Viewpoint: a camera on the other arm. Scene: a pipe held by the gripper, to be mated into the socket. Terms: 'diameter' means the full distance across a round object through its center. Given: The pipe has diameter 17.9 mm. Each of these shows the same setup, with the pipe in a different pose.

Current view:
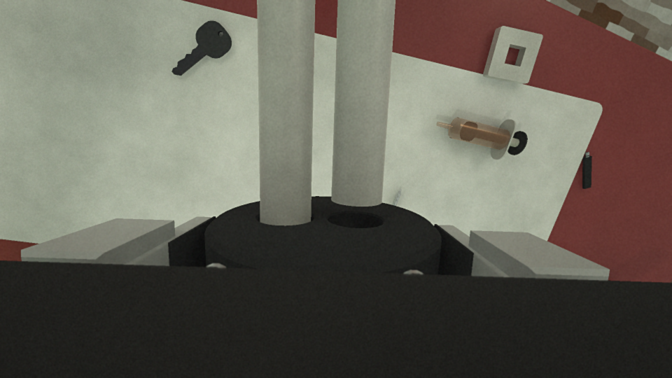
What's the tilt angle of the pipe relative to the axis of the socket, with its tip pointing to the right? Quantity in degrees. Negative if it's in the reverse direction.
0.0
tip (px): x=356, y=200
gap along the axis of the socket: 6.8 mm

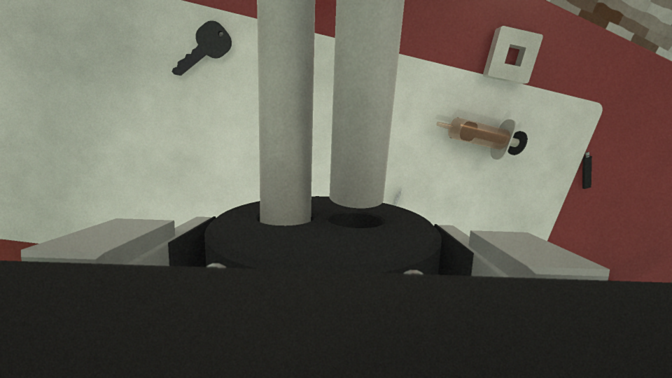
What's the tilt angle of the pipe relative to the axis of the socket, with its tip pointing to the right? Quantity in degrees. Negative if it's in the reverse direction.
-1.1
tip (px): x=356, y=197
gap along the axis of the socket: 9.1 mm

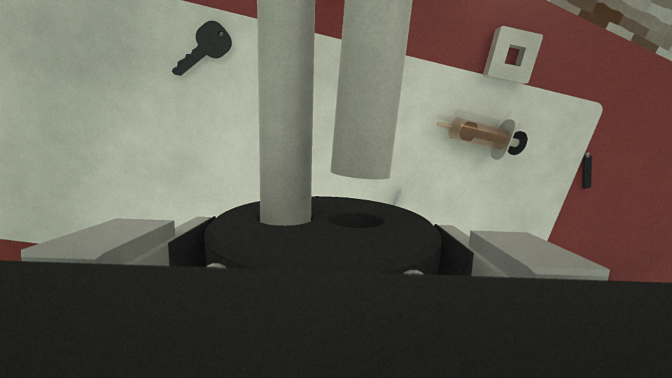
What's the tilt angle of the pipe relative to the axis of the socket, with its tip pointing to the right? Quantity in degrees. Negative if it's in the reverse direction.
-3.1
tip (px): x=359, y=174
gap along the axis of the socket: 17.8 mm

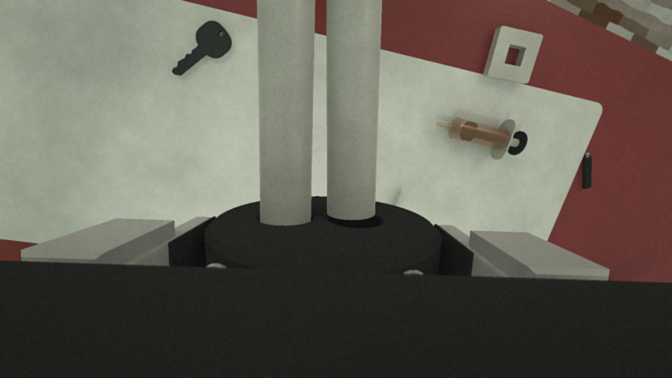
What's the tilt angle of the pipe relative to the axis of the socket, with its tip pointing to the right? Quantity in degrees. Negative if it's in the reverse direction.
1.7
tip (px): x=350, y=212
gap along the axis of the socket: 1.1 mm

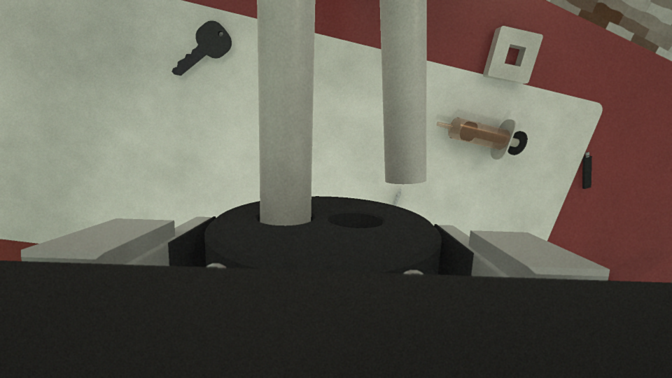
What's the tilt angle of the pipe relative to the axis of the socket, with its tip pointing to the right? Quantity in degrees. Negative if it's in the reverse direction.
5.4
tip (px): x=405, y=180
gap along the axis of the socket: 10.6 mm

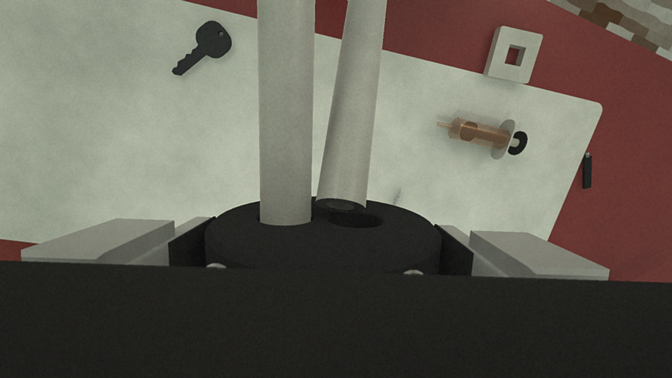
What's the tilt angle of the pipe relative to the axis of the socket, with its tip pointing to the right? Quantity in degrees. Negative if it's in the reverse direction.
-4.4
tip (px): x=340, y=205
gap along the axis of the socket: 4.5 mm

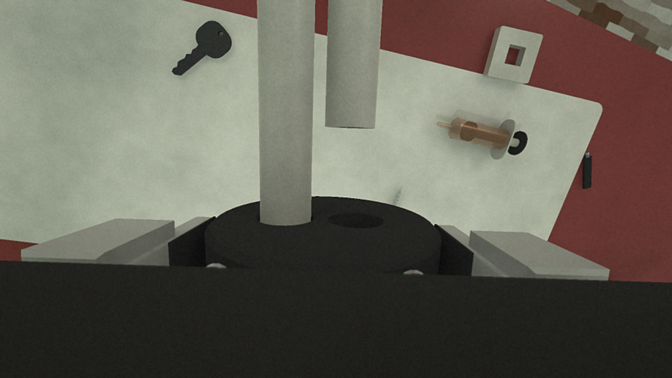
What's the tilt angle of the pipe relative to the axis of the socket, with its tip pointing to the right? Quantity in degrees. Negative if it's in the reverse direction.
0.0
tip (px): x=349, y=127
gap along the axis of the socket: 32.0 mm
